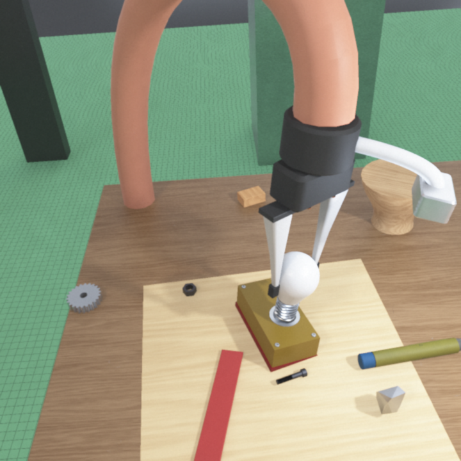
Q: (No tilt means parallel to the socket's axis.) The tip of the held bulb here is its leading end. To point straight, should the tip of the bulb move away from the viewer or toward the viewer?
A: away
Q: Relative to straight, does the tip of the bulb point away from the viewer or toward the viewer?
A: toward
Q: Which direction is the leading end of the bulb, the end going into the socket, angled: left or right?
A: left
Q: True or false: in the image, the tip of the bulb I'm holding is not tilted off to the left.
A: False
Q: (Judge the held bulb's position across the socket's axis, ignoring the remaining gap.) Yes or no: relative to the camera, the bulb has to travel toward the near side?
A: No
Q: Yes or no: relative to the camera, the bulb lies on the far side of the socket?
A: No
